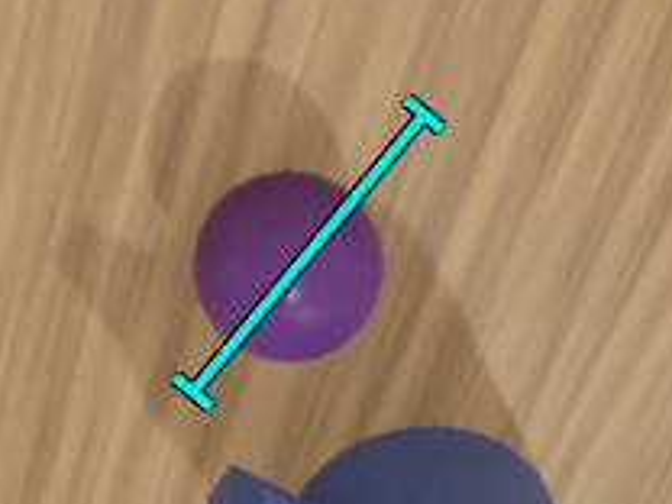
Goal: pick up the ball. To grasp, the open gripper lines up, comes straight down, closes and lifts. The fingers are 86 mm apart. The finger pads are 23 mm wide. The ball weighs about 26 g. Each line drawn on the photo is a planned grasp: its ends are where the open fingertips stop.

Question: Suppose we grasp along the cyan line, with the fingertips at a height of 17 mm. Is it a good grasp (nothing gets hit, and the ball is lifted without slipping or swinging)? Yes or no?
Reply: Yes
